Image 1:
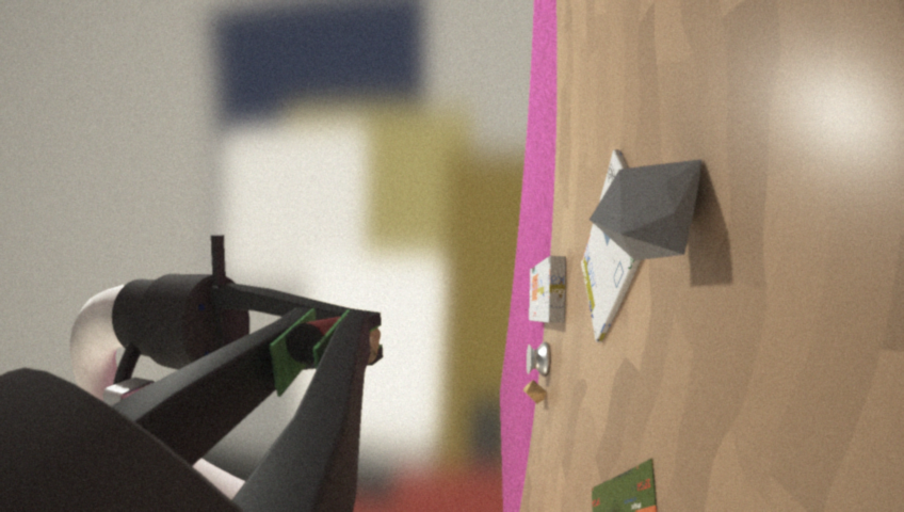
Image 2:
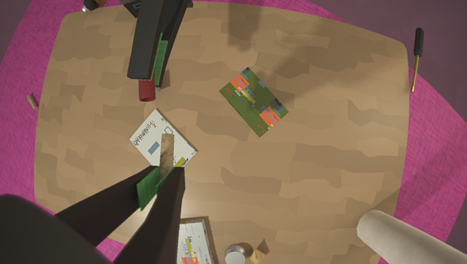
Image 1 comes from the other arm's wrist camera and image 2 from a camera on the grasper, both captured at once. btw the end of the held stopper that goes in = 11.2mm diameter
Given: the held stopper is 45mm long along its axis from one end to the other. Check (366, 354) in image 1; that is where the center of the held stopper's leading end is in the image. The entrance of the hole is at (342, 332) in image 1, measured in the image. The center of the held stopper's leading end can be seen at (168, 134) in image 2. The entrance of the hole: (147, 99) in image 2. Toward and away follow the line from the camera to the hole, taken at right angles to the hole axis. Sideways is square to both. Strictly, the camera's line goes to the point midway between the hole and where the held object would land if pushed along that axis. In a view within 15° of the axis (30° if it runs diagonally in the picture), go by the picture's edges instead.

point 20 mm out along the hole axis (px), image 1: (353, 328)
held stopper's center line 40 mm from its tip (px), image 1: (371, 336)
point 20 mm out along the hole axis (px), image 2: (149, 123)
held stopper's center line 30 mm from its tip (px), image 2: (166, 172)
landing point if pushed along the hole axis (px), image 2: (164, 98)
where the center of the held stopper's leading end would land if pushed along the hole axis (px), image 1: (352, 363)
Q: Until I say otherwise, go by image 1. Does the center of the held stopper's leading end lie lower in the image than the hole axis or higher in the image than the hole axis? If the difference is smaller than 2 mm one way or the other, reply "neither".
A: lower
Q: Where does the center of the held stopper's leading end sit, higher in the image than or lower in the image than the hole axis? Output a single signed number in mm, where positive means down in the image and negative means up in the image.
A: 15
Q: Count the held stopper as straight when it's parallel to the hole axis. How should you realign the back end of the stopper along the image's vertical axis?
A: Tilt it down
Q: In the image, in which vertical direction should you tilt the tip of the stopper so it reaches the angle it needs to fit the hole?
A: Up
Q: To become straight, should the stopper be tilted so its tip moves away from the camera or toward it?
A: It should be tilted so its tip moves away from the camera.
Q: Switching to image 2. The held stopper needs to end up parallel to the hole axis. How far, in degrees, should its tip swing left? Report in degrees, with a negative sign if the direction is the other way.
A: 10
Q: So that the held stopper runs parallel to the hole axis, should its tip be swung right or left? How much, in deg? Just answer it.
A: left, 10 deg
